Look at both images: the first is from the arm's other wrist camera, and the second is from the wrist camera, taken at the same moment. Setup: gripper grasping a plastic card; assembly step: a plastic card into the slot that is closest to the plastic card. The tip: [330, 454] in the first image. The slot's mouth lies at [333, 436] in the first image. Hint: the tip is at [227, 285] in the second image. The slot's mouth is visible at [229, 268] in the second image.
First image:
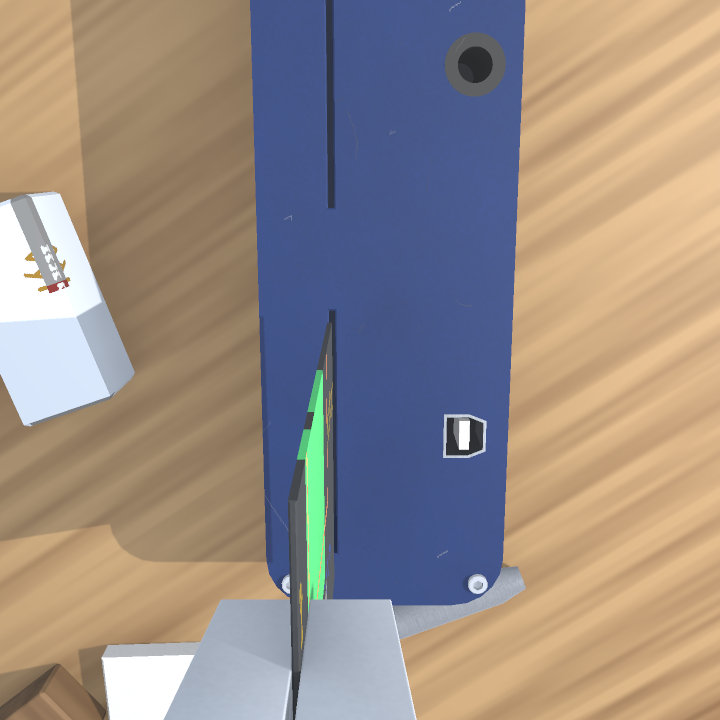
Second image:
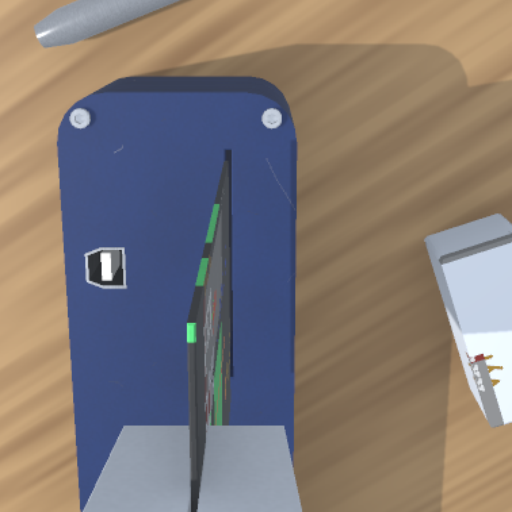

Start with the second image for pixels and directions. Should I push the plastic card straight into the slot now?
Yes. It's lined up and straight, so push it straight in.
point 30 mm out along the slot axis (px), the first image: [327, 489]
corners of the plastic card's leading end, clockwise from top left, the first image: [327, 329], [332, 329], [334, 571], [330, 571]
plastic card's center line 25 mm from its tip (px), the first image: [325, 505]
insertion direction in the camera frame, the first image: [0.00, -0.23, 0.97]
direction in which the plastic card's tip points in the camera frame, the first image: [0.00, -0.24, 0.97]
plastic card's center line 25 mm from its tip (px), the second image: [222, 332]
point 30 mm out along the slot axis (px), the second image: [223, 319]
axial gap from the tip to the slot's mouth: 11.4 mm
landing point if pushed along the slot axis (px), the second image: [229, 267]
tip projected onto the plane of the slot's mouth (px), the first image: [333, 436]
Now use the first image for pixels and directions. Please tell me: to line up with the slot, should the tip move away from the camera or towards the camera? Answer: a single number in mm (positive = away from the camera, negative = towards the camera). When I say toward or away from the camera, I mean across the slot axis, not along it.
-0.1
